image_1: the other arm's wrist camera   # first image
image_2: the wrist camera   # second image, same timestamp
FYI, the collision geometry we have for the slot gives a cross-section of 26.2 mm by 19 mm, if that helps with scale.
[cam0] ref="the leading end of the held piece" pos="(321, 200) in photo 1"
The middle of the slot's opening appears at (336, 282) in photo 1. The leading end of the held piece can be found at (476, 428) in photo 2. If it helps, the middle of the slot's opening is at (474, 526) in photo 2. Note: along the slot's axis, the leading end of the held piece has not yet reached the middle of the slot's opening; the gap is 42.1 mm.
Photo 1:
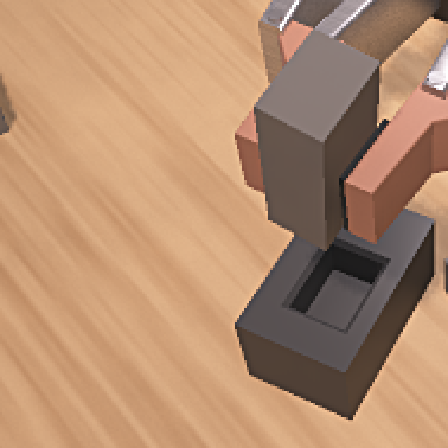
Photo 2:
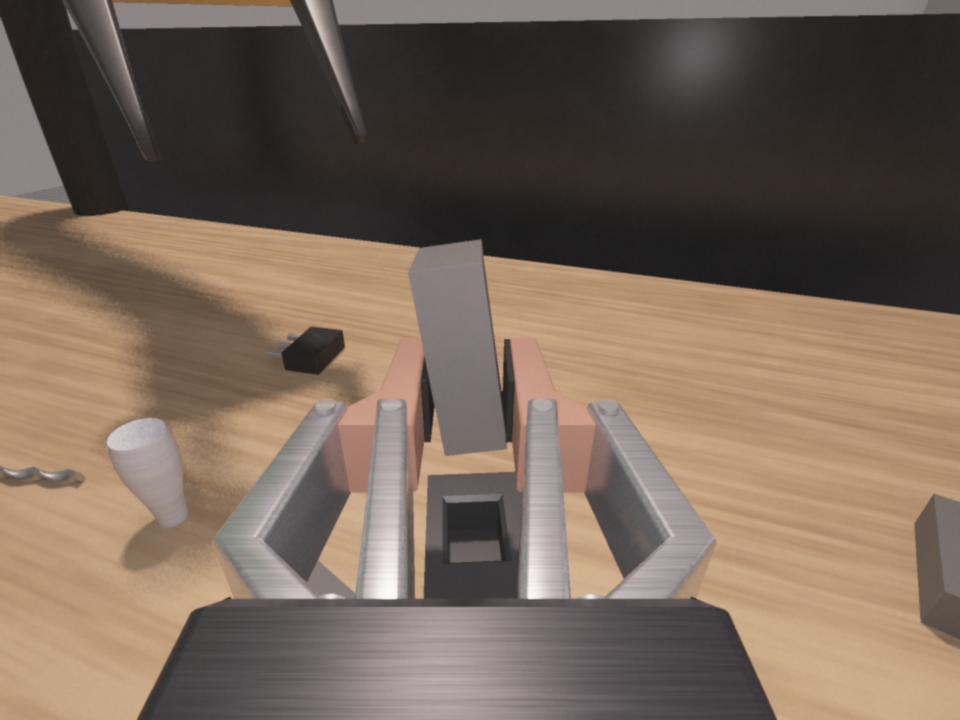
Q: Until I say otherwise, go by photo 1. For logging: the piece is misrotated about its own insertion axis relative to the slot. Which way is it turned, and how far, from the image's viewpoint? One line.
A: clockwise 3.0 degrees

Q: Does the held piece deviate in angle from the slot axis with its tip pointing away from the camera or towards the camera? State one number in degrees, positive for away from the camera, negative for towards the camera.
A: 9.4

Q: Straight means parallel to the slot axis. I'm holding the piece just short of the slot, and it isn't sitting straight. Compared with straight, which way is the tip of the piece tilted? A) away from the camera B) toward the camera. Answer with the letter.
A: A

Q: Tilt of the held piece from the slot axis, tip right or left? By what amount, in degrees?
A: Left, 2.9°

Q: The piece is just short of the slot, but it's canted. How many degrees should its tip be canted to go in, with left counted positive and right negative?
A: -2.9°
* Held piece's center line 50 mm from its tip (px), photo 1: (318, 94)
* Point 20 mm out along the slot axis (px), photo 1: (331, 244)
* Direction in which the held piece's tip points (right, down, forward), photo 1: [-0.06, 0.42, 0.90]
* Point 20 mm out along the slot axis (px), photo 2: (474, 484)
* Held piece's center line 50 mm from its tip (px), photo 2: (450, 270)
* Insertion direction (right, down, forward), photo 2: [0.00, 0.85, 0.52]
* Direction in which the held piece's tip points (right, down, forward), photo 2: [0.14, 0.89, 0.43]
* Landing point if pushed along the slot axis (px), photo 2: (476, 523)
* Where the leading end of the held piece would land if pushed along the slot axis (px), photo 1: (333, 284)
